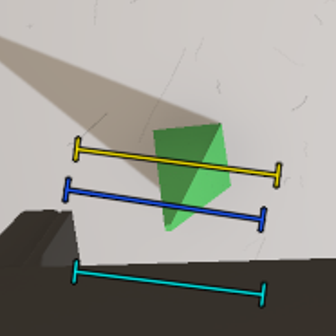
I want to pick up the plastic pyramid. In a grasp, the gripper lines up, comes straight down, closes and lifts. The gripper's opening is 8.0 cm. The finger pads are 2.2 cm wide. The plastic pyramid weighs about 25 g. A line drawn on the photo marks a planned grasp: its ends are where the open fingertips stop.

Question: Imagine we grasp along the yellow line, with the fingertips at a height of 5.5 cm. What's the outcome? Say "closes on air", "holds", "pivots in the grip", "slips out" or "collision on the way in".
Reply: closes on air
